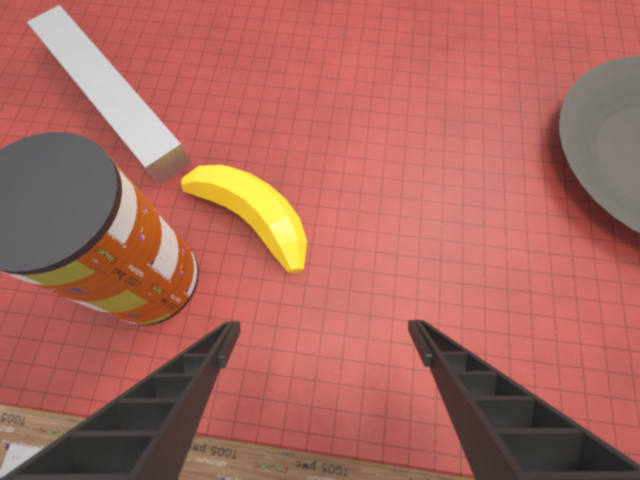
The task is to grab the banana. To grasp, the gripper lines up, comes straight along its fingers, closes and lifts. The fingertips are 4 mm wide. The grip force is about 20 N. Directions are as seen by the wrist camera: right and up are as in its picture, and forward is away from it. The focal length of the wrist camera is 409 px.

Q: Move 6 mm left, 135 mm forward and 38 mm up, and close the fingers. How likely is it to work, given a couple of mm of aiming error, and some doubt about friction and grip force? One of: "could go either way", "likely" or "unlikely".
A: unlikely

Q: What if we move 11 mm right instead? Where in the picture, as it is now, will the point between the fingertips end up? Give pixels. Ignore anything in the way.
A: (353, 326)

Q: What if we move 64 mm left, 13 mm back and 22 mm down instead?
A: (135, 398)
